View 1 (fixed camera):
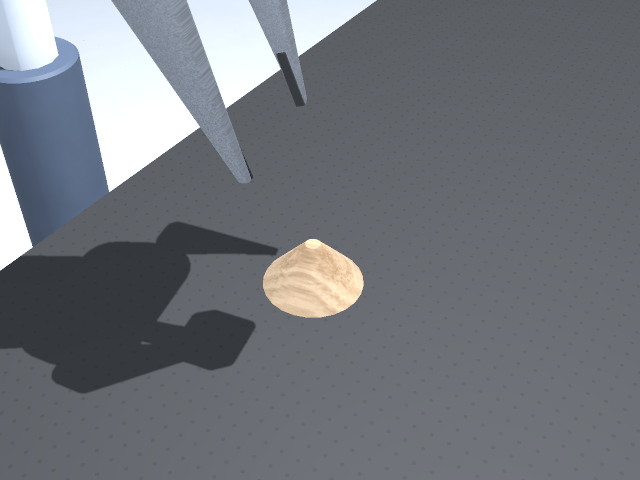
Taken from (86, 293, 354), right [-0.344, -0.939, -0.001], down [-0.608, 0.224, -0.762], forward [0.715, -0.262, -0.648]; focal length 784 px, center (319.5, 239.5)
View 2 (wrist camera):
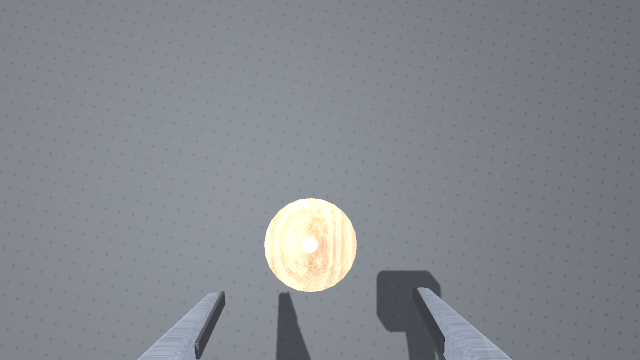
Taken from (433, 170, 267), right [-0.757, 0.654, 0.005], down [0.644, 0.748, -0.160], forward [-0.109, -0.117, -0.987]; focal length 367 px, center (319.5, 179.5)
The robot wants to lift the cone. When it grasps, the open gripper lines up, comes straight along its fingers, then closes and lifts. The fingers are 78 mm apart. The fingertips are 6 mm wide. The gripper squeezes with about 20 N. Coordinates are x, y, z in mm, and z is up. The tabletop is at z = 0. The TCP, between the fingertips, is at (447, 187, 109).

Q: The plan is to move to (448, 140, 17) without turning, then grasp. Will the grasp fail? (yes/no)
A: yes

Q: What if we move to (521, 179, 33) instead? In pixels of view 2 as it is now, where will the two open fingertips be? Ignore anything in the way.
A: (152, 349) and (282, 346)
